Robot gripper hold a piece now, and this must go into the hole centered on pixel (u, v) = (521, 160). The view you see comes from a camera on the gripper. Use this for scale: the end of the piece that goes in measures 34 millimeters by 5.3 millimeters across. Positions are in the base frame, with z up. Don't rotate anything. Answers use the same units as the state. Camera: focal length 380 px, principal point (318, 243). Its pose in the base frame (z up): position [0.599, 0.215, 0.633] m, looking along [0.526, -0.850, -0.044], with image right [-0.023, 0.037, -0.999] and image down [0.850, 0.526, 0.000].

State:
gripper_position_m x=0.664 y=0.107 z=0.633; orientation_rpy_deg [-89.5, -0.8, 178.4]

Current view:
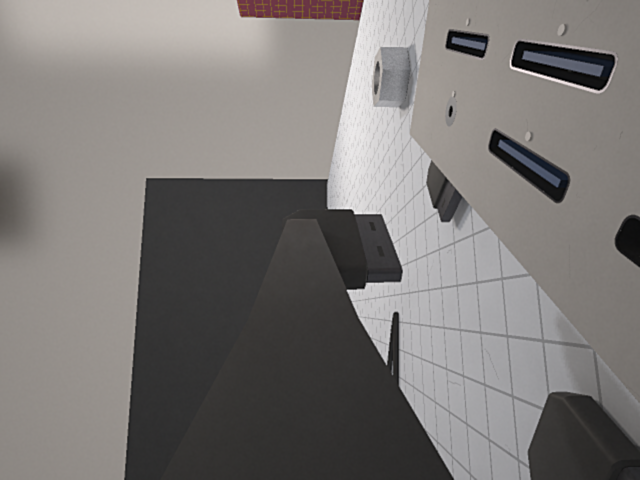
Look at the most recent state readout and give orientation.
[-89.5, -0.8, 178.4]
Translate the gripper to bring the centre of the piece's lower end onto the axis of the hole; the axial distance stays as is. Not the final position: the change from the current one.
x=-0.036 y=0.021 z=0.000
